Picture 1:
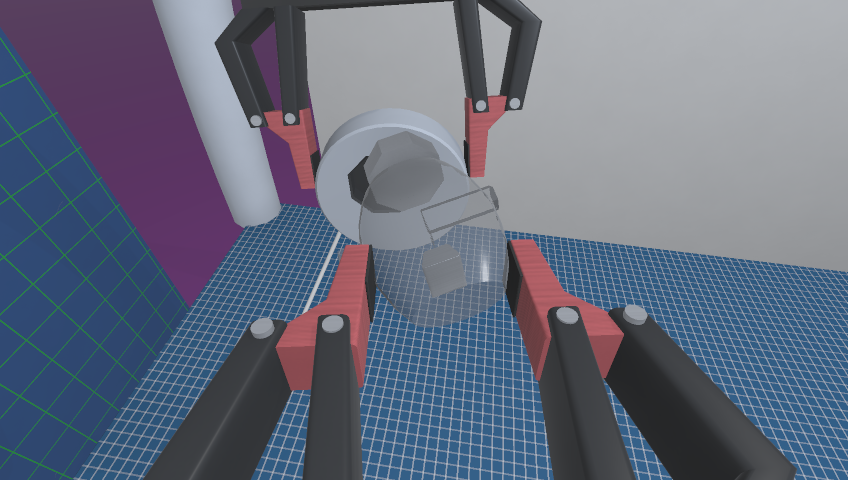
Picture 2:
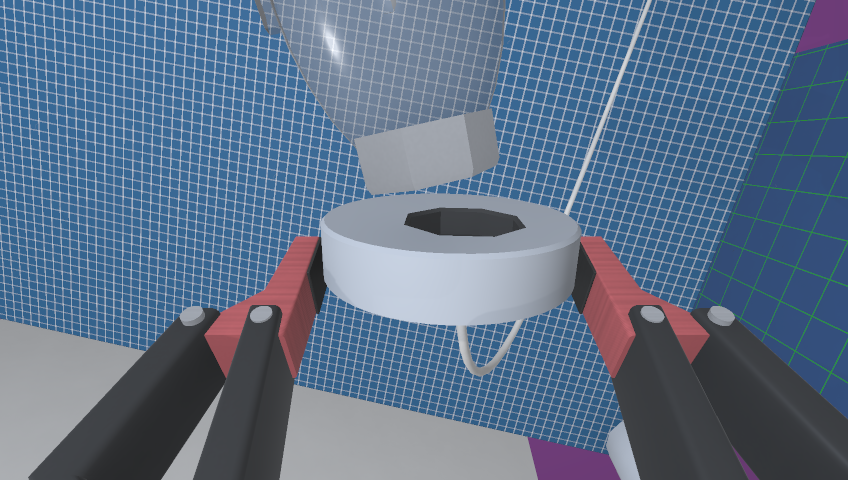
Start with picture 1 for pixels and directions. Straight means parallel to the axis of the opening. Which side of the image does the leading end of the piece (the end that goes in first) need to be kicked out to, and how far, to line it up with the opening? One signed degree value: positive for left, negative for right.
-13°
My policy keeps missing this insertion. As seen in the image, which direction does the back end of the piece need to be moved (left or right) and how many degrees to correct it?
Left, 13 degrees
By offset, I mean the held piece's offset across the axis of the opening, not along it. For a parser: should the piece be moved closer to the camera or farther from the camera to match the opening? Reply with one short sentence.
It should be moved farther from the camera.
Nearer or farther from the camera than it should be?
nearer
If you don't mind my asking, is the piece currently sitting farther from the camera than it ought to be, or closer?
closer
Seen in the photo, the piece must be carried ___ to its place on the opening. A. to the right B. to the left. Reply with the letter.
B
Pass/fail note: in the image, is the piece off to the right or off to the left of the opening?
Off to the right
